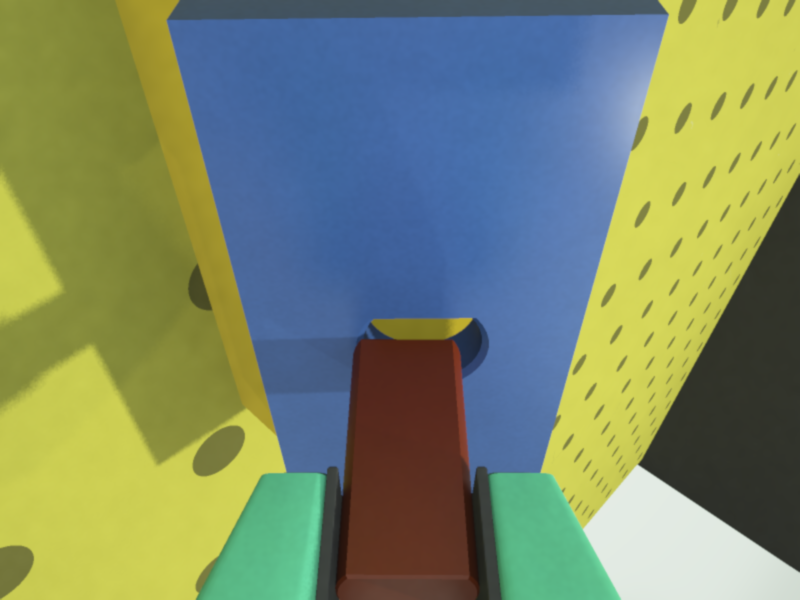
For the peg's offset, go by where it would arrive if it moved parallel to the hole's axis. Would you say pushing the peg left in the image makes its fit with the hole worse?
Yes

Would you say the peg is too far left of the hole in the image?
Yes

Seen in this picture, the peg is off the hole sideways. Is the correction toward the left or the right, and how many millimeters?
Toward the right, 2.2 mm

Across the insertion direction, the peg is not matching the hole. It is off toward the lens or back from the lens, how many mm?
Back from the lens, 1.9 mm.
